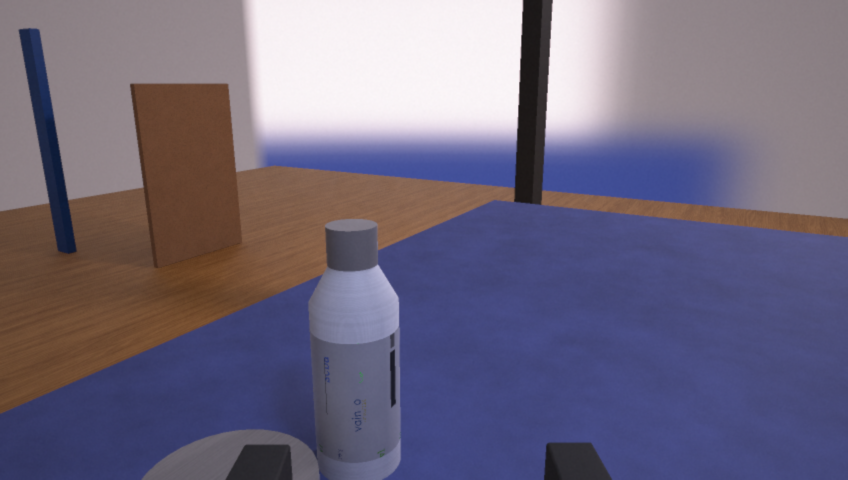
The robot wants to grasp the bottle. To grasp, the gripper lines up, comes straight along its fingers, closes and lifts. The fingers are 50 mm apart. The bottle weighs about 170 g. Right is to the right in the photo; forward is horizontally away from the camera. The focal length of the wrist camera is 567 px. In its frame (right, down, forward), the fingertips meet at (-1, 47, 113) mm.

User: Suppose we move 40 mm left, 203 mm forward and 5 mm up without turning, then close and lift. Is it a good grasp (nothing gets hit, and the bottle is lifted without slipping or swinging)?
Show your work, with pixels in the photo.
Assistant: Open fingertips: (302, 218) and (394, 218)
Their height above the table: 148 mm
Way in: clear.
The fingers overlap it by 17 mm from their tips.
Width at the pads: 27 mm
Once gripped, the pads press on it head-on.
Weight: about 170 g
Center of mass: (356, 365)
The pads can hold that.
Answer: Yes

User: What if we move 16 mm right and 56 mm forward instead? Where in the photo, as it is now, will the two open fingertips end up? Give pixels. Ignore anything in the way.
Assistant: (388, 347) and (558, 347)

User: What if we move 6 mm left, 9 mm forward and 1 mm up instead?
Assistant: (271, 442) and (506, 441)

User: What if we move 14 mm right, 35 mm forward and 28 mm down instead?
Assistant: (379, 479) and (564, 477)
